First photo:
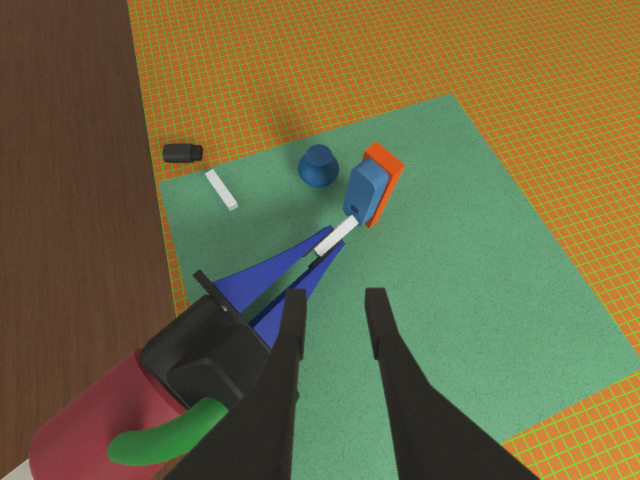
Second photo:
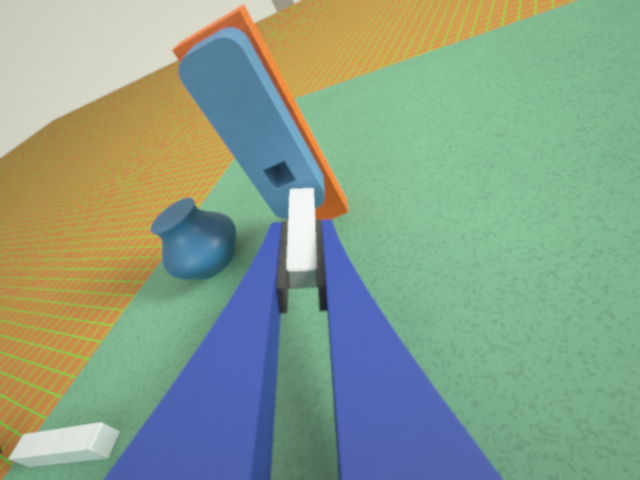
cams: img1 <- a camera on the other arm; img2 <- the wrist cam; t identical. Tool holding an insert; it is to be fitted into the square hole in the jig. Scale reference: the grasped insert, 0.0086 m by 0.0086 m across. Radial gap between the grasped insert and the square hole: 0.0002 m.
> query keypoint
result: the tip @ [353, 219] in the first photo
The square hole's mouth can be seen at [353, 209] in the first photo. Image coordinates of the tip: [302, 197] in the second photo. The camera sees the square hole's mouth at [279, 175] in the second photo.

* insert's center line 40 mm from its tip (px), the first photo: [317, 250]
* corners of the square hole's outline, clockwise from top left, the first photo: [350, 202], [358, 210], [356, 215], [348, 208]
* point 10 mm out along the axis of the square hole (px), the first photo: [344, 217]
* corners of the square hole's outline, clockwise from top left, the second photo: [262, 170], [284, 160], [296, 180], [275, 189]
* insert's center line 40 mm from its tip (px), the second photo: [302, 273]
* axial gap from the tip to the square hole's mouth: 1.4 mm
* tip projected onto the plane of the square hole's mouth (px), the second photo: [302, 195]
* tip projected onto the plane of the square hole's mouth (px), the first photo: [354, 218]

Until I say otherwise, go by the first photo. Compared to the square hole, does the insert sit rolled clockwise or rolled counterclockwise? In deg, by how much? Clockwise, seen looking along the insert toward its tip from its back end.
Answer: clockwise, 24°

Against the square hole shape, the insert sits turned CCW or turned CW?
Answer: CW

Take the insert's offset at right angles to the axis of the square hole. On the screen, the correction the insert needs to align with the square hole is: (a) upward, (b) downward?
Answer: (a) upward

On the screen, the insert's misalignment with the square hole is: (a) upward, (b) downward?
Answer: (b) downward

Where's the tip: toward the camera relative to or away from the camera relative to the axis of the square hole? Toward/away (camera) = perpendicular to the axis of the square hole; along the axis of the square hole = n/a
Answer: away

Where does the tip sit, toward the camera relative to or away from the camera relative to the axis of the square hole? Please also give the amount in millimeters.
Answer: away, 10.3 mm

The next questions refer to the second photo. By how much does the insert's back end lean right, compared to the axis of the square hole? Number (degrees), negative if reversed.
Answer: 0
